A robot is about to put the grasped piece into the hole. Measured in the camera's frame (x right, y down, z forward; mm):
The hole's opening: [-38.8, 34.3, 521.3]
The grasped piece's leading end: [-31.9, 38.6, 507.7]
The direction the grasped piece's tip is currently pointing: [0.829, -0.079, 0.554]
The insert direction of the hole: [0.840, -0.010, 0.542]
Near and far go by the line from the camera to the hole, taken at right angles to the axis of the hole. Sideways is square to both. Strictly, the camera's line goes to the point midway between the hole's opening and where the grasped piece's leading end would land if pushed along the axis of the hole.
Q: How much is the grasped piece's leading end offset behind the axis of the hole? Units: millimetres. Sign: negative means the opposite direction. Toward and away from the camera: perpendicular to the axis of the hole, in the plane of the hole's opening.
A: -14.7
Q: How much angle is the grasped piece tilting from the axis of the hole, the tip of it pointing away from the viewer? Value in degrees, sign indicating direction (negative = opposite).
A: 0.5
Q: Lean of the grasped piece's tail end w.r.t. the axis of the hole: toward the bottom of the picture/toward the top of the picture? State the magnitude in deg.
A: 4.0 degrees down
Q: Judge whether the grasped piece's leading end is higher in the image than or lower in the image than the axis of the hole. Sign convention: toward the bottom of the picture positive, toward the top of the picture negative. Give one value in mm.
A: 5.6
